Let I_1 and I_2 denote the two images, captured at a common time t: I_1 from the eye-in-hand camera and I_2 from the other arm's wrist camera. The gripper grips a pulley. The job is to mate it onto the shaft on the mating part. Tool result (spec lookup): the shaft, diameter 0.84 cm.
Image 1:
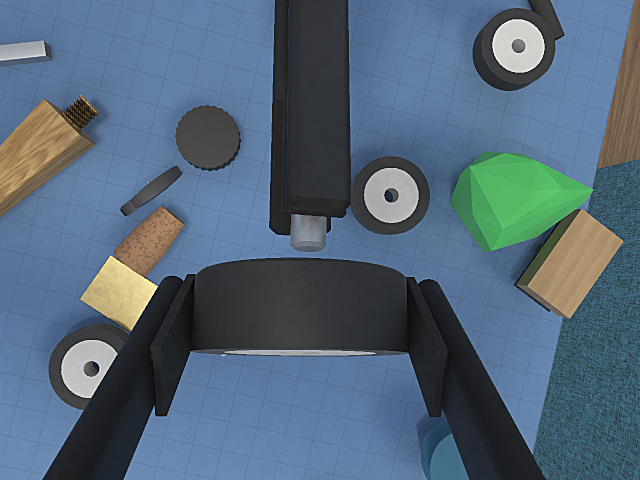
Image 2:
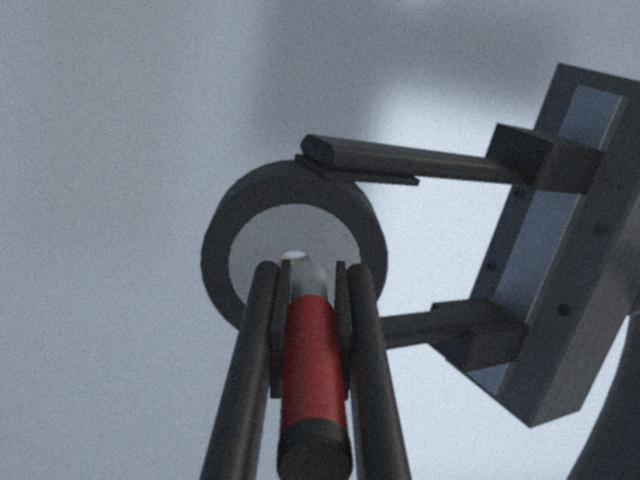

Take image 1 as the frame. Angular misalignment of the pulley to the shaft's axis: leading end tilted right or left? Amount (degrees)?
0.0 degrees
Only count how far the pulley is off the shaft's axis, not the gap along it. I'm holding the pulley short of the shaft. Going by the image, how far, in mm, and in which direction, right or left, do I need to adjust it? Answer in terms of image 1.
1.4 mm, right
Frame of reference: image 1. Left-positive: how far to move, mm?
-1.4 mm
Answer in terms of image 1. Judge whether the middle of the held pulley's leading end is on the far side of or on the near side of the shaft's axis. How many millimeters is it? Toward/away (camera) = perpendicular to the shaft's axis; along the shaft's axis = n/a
3.2 mm to the far side
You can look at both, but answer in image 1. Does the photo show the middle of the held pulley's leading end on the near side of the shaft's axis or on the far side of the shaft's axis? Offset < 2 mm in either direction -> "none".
far side
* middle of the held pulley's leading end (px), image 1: (301, 277)
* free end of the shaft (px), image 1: (308, 249)
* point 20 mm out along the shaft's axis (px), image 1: (307, 335)
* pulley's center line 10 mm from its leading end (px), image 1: (300, 319)
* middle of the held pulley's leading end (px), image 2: (295, 267)
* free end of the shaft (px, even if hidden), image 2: (308, 274)
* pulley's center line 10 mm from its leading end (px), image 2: (295, 252)
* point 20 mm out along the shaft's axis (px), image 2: (307, 245)
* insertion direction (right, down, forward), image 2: [0.04, 0.34, -0.94]
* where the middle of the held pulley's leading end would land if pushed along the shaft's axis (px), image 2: (294, 277)
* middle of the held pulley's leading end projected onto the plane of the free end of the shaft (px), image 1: (302, 251)
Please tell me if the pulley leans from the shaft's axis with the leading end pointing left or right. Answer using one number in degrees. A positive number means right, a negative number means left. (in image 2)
0.0
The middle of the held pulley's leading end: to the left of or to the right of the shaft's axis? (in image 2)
left
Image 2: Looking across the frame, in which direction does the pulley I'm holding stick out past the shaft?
To the left.
